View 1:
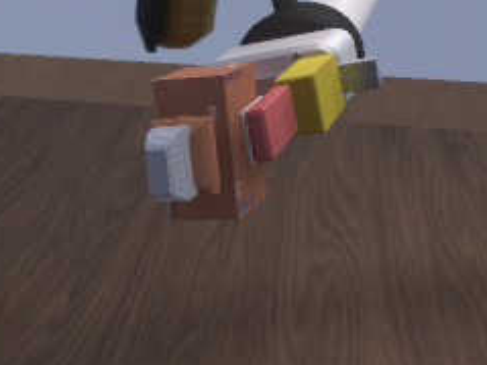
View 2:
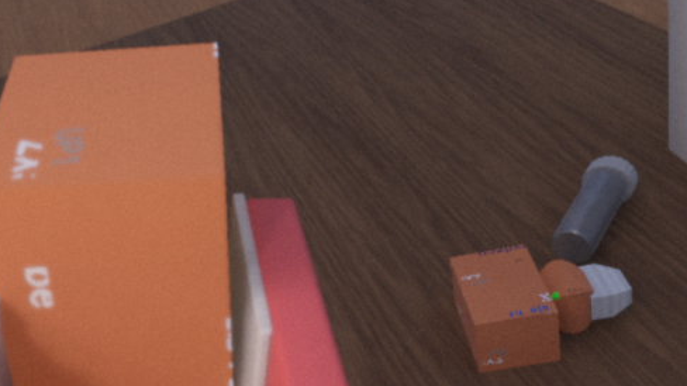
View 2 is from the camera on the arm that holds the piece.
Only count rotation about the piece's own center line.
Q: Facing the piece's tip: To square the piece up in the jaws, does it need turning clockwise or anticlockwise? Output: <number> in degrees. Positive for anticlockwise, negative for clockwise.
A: 5
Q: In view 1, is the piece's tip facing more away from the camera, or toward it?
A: Toward
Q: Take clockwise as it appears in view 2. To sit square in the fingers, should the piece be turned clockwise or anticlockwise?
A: Clockwise
